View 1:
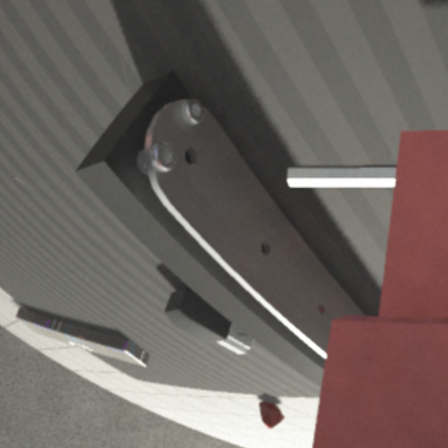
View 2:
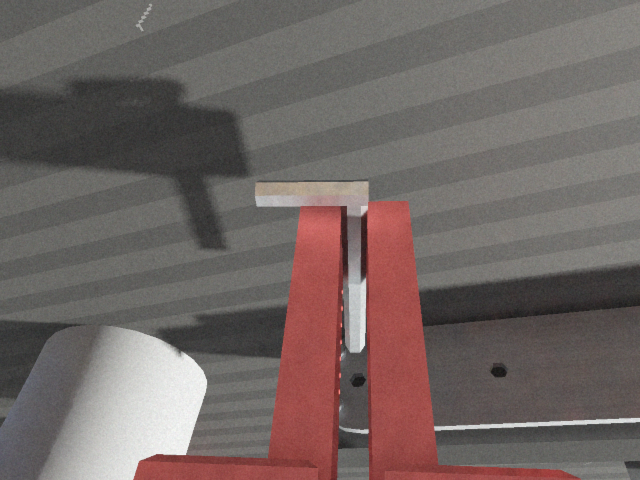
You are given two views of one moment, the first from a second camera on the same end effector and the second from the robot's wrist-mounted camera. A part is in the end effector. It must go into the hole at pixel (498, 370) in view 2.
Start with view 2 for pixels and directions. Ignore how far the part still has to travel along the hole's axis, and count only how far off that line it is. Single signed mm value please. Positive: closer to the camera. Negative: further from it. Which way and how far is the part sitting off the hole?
3.6
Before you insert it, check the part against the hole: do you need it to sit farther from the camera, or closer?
Farther
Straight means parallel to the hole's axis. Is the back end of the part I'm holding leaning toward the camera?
Yes.
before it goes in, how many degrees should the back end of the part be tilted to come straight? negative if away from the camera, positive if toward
-2.1°
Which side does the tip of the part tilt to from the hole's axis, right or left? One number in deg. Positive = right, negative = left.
-12.7
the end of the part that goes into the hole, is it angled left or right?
left
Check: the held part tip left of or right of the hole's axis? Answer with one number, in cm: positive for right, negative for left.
-2.69
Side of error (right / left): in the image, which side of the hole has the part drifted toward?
Left
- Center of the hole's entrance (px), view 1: (265, 248)
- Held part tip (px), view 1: (290, 176)
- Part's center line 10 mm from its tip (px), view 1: (345, 175)
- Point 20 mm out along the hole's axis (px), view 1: (337, 239)
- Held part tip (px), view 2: (355, 345)
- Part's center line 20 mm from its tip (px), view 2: (354, 276)
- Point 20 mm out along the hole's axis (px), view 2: (495, 315)
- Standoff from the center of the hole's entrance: 2.38 cm
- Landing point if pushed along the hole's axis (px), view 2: (379, 404)
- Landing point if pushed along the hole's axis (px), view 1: (192, 196)
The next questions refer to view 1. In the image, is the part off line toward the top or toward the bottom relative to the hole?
Toward the top
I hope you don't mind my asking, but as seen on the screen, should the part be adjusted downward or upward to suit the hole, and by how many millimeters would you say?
Downward, 13.7 mm
